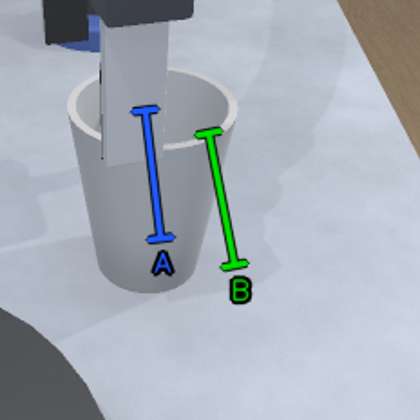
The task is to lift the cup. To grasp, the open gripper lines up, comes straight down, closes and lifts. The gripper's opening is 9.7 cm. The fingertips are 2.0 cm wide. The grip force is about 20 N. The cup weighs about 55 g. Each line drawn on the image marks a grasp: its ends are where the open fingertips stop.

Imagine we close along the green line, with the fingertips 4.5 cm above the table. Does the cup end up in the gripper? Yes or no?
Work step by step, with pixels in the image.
Open fingertips: [208, 133] and [234, 265]
Way in: clear.
The fingers overlap it by 4.1 cm from their tips.
They meet a corner or a slope.
That's too steep for friction to hold.
Answer: No
